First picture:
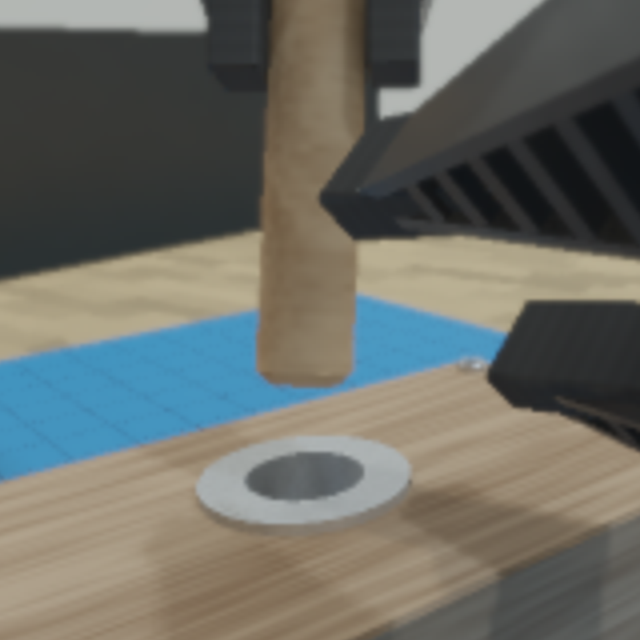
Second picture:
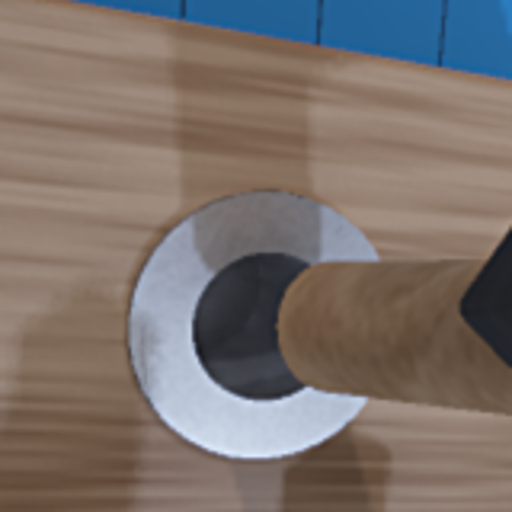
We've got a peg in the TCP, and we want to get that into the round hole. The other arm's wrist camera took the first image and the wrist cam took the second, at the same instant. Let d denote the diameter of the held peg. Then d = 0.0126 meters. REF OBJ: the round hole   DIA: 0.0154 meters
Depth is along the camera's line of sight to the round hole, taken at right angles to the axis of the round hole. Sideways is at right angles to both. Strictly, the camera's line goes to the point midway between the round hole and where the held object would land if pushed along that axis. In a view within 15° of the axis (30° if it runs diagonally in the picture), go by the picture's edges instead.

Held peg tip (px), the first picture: (303, 384)
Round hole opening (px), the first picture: (305, 474)
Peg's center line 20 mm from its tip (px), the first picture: (310, 231)
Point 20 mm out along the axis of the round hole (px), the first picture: (296, 325)
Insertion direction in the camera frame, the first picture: [0.02, 0.98, 0.22]
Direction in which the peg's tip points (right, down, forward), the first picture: [-0.04, 1.00, -0.03]
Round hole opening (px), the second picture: (268, 327)
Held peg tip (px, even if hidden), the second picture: (326, 326)
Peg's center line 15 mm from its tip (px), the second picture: (420, 332)
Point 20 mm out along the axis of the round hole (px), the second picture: (337, 368)
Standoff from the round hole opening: 0.0113 m
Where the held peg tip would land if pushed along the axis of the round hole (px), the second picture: (288, 306)
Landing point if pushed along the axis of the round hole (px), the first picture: (308, 465)
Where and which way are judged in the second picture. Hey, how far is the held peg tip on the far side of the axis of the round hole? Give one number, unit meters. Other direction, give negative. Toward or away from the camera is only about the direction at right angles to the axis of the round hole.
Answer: 0.0007
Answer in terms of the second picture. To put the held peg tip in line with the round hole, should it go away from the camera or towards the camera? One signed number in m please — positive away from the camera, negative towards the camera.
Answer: -0.0007
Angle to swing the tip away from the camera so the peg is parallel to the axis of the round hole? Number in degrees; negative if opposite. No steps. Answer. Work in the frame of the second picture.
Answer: 7
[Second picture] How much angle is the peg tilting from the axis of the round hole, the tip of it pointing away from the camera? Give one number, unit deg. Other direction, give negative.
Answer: -7
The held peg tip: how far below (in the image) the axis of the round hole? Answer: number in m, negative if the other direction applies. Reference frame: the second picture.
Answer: -0.0029
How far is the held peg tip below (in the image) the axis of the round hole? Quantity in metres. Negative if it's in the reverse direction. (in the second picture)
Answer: -0.0029
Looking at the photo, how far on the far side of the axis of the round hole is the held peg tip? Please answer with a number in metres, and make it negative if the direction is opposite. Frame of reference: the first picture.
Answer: 0.0029
